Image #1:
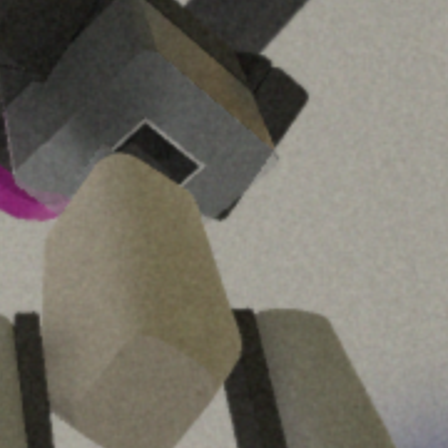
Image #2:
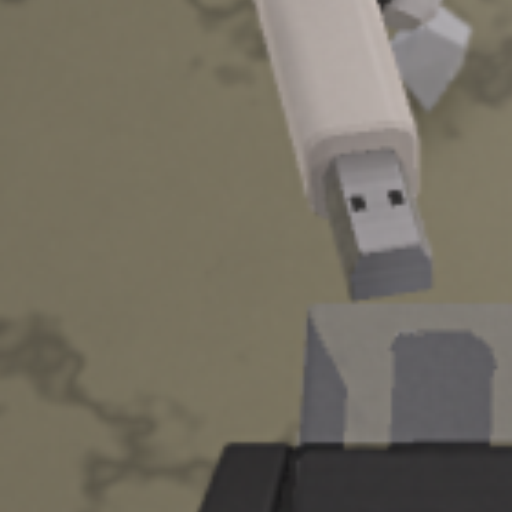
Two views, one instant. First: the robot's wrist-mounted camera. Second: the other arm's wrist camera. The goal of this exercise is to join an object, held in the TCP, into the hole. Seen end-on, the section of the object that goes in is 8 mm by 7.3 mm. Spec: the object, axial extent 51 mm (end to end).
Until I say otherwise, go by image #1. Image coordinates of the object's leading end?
(114, 193)
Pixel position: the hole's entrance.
(145, 169)
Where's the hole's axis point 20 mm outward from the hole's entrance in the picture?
(178, 283)
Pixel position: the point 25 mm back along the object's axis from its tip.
(125, 274)
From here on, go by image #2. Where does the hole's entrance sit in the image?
(441, 351)
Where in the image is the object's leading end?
(391, 273)
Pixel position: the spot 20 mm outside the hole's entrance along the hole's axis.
(449, 161)
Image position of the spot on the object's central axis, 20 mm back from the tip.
(346, 113)
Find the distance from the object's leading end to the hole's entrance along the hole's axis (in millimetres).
7.4 mm
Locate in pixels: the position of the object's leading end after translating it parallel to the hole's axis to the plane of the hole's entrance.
(388, 345)
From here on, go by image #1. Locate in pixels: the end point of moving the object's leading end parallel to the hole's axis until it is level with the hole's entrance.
(104, 154)
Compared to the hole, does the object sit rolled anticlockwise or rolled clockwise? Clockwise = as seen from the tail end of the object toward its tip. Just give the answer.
anticlockwise
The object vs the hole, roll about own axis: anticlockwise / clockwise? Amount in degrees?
anticlockwise, 10 degrees
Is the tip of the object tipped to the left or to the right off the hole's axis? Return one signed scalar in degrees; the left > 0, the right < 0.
-1
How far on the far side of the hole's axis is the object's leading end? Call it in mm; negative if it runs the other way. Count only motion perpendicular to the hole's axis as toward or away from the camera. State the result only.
-3.2
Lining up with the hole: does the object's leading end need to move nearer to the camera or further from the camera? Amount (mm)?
further, 3.2 mm
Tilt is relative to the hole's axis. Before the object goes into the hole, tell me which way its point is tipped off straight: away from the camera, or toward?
Away
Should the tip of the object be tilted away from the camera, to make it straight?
No
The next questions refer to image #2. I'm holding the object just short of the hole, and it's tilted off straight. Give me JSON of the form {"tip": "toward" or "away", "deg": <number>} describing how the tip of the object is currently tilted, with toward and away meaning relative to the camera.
{"tip": "toward", "deg": 12}
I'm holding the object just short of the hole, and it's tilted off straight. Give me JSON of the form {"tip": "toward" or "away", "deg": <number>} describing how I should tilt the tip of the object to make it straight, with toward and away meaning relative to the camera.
{"tip": "away", "deg": 12}
